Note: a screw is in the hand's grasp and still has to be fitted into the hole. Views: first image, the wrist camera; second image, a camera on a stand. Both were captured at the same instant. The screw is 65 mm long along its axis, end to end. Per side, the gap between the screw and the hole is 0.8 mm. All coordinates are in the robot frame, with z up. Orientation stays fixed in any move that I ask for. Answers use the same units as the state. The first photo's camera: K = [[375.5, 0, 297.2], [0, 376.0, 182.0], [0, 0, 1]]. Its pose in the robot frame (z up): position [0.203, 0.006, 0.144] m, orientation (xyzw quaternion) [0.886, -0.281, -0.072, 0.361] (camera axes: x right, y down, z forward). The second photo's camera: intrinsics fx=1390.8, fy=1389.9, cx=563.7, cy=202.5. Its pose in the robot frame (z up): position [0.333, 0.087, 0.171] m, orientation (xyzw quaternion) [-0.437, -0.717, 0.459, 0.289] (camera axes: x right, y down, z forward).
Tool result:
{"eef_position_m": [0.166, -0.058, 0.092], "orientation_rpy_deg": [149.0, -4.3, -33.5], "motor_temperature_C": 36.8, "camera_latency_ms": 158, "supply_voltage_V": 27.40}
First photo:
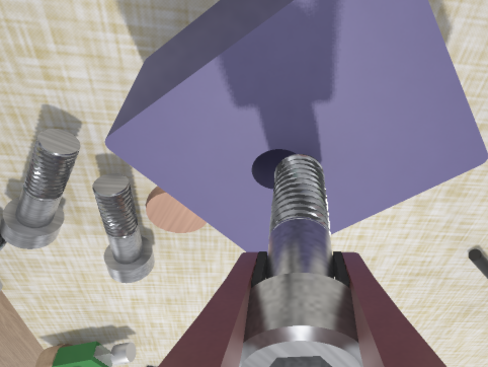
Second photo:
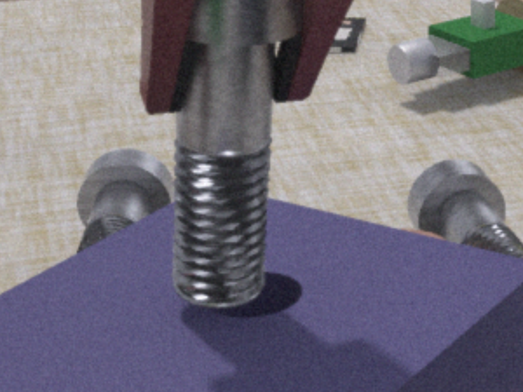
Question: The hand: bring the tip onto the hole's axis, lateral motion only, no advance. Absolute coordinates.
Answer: [0.160, -0.056, 0.092]
